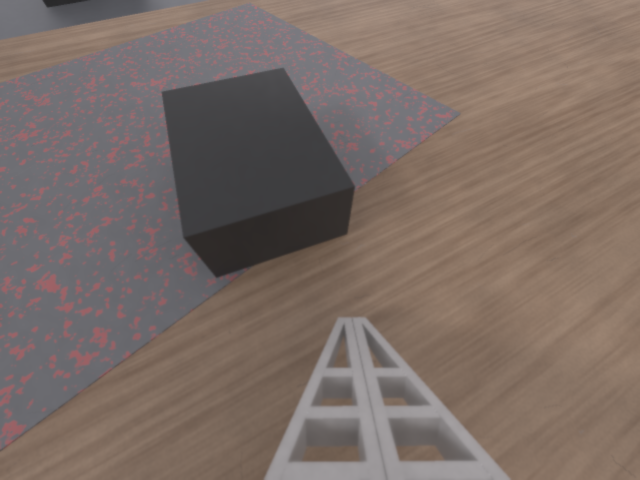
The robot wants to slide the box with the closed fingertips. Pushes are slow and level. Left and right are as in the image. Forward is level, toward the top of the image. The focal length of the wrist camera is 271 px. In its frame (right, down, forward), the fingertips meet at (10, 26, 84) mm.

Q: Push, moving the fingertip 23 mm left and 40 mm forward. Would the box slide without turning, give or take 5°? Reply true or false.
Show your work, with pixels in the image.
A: The push goes from (351, 323) to (286, 218).
In the image, it goes mostly up.
The center of mass is at (253, 162). Projected to the push's height, it's at (255, 168).
The push's line passes through the center of mass.
Pushing up, through the center of mass, slides it with almost no turn.
Answer: true
